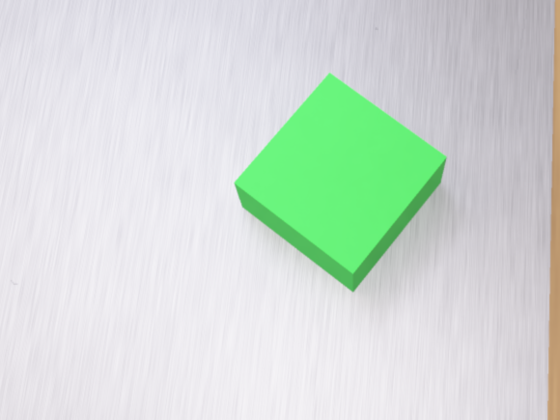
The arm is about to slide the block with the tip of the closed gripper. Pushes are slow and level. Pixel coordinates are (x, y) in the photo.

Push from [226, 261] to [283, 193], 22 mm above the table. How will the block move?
It slides, and turns clockwise by about 15° (seen from above).
